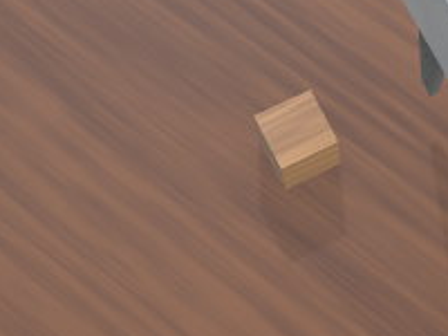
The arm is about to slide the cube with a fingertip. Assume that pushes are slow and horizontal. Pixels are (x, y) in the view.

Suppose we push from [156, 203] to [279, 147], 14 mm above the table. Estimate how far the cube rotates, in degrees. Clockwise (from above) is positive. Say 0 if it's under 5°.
0
